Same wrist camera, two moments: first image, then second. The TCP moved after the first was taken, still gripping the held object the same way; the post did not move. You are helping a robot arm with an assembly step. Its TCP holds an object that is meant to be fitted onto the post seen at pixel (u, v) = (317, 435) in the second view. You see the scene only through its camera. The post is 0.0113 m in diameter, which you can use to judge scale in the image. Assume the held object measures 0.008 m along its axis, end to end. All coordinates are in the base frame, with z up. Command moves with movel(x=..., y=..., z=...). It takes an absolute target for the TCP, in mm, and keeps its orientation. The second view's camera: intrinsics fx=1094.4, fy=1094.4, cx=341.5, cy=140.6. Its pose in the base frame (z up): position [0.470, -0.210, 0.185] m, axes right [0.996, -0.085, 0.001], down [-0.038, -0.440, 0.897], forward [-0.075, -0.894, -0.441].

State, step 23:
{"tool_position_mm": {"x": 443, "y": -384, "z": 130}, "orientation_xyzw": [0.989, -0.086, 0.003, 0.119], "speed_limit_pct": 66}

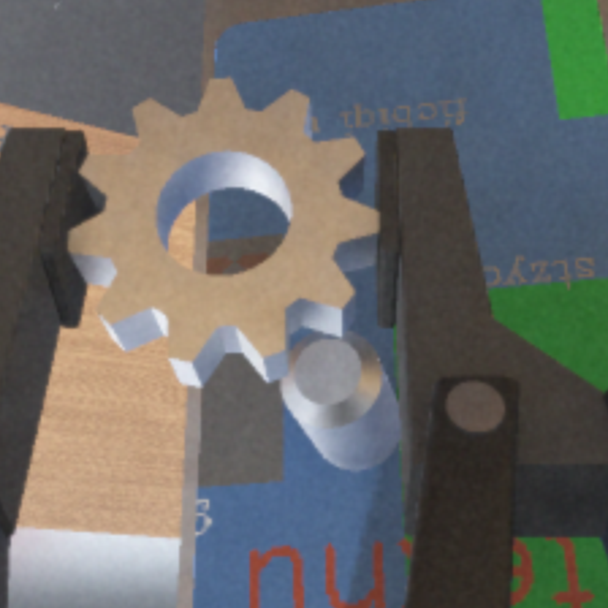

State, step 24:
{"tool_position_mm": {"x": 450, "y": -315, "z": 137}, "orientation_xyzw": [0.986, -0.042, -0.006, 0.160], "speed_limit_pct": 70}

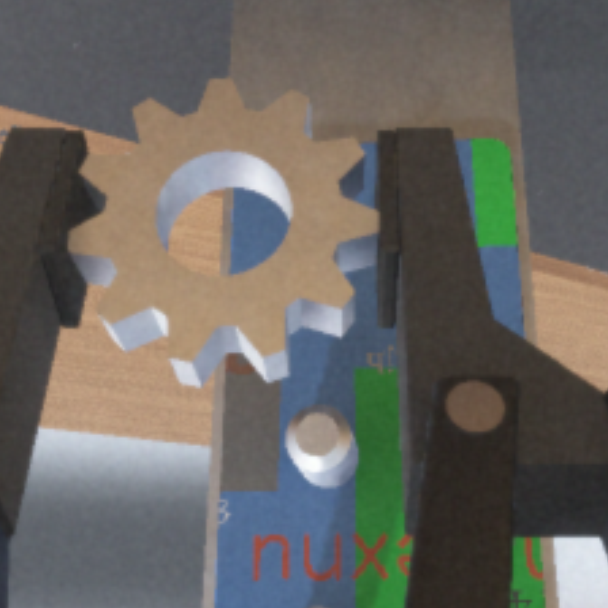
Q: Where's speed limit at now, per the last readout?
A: 70%

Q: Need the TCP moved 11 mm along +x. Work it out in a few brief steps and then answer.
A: Now at {"x": 450, "y": -315, "z": 137}
Move by {"x": 11, "y": 0, "z": 0}
x: 450 + 11 = 461
y: -315 + 0 = -315
z: 137 + 0 = 137
Answer: movel(x=461, y=-315, z=137)
